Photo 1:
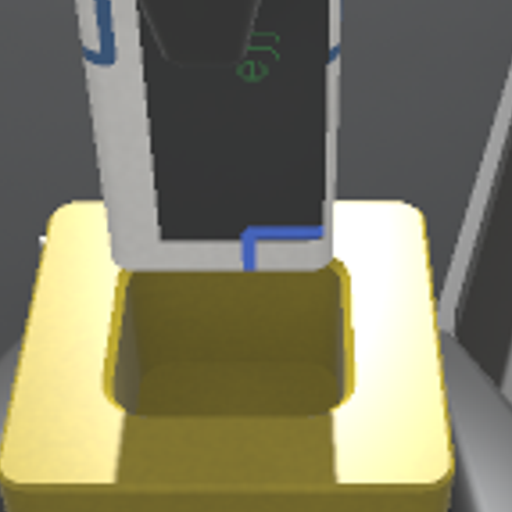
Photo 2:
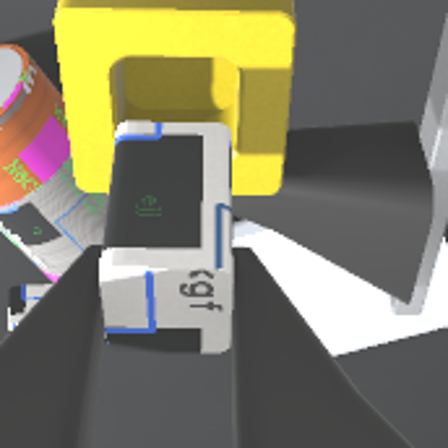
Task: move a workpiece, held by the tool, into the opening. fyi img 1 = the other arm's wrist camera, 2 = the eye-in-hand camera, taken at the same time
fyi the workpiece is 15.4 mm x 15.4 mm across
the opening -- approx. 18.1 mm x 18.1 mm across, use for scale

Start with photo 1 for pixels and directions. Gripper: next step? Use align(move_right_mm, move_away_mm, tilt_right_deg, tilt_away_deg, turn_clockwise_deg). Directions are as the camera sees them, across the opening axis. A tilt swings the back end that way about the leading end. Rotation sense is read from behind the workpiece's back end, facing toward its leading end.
align(0.0, 0.0, 0, 0, 0)

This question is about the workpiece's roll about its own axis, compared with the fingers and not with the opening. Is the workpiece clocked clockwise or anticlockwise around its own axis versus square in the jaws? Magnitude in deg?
0°

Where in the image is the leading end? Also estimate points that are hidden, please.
(225, 202)

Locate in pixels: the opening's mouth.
(231, 326)

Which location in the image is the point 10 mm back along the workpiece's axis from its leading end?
(219, 82)

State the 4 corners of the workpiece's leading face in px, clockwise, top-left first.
(129, 141), (328, 141), (333, 272), (109, 272)

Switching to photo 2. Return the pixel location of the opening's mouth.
(177, 112)

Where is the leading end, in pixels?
(174, 166)

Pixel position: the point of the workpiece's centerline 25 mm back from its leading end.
(168, 300)

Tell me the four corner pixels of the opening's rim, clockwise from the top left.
(112, 58), (240, 61), (236, 160), (120, 158)

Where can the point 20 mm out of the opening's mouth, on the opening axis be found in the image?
(173, 203)

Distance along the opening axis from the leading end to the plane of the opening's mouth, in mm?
12.4 mm

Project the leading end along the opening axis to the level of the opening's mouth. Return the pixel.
(177, 112)

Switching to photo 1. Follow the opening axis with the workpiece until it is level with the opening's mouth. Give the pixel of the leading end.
(231, 326)

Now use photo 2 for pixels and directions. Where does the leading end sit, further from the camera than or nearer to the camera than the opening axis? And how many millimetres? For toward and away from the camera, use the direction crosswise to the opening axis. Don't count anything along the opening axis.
0.0 mm
